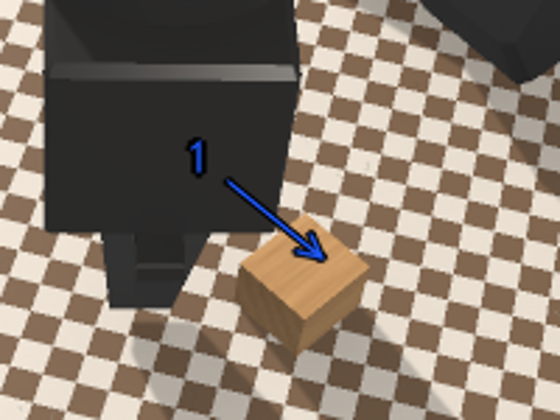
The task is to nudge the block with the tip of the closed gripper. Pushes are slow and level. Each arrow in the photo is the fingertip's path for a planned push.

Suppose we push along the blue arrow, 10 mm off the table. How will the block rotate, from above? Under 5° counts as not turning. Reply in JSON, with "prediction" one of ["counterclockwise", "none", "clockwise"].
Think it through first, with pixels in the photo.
The push goes from [228, 181] to [321, 257].
In the photo, it goes mostly right.
The center of mass is at [301, 284].
The push's line passes above the center of mass.
Pushing right, above the center of mass, turns it clockwise.
Answer: {"prediction": "clockwise"}
